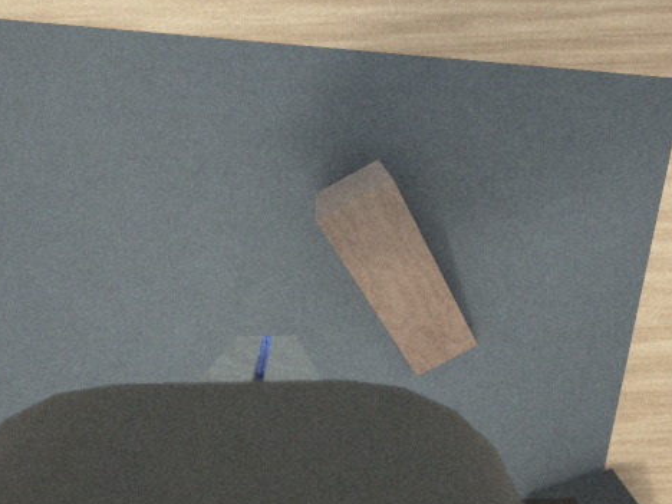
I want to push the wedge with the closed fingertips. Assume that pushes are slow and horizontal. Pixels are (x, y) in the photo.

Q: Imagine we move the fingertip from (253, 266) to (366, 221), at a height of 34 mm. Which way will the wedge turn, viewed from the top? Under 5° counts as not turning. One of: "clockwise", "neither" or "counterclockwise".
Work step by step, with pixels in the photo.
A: In the photo, it goes mostly right.
The center of mass is at (387, 254). Projected to the push's height, it's at (392, 266).
The push's line passes above the center of mass.
Pushing right, above the center of mass, turns it clockwise.
Answer: clockwise
